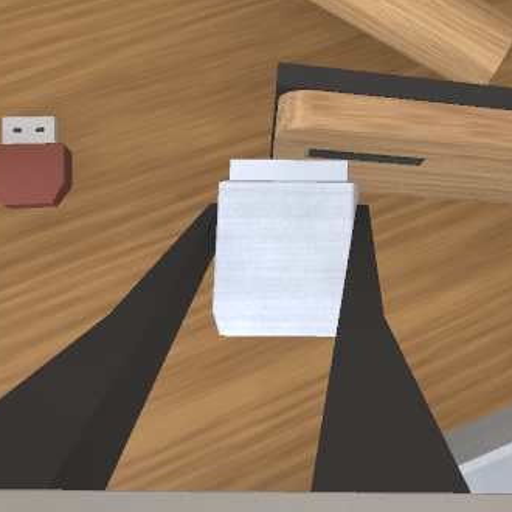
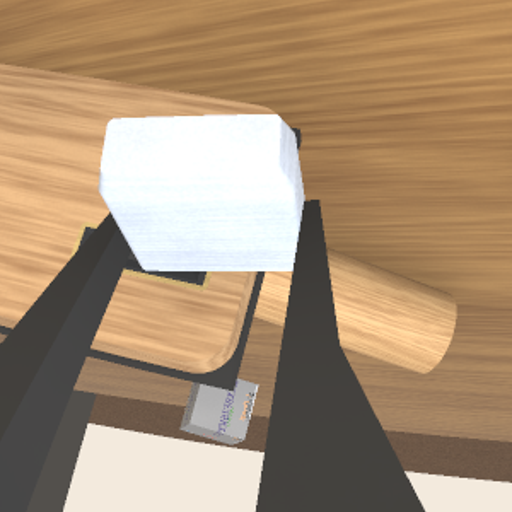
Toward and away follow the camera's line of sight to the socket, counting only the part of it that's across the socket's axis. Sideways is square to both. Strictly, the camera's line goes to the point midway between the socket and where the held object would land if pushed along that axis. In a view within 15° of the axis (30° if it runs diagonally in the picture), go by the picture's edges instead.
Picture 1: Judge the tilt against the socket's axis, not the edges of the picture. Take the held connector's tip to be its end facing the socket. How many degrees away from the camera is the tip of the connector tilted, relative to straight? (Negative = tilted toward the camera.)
-2°

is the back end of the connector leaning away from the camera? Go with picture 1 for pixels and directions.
yes

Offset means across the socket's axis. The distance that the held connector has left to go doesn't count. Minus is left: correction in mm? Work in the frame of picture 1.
20 mm
